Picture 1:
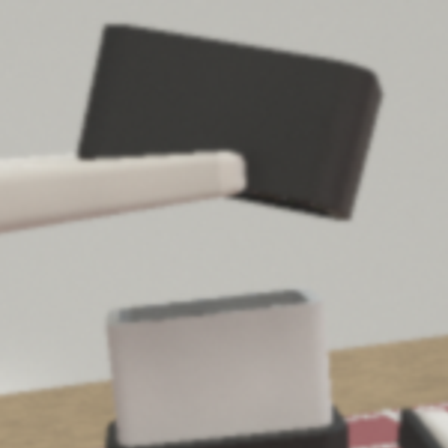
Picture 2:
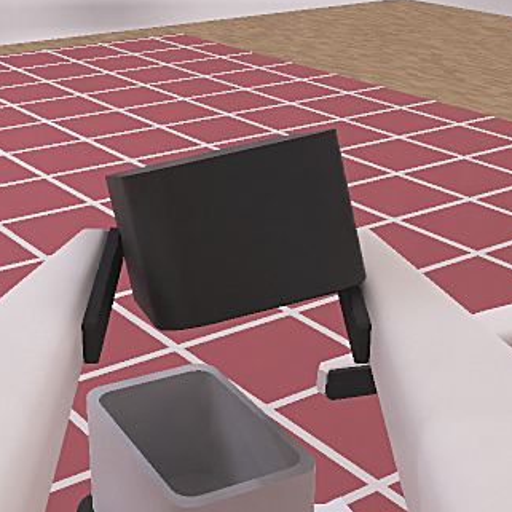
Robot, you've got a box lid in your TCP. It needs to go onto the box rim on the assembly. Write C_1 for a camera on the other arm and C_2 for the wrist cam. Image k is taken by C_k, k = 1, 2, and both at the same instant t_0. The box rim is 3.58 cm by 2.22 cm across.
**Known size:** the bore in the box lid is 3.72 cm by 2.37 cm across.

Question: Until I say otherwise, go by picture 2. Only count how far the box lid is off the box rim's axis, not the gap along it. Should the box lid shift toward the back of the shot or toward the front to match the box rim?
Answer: Toward the front
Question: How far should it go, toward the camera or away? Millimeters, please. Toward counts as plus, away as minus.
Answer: +6 mm
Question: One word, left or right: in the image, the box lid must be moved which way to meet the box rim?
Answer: left
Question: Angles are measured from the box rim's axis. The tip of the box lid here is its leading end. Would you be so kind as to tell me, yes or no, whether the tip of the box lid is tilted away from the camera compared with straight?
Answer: No
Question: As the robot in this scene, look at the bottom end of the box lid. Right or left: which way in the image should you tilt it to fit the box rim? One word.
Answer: left
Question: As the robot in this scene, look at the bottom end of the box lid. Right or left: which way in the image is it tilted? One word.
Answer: right
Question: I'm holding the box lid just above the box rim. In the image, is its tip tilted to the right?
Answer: Yes
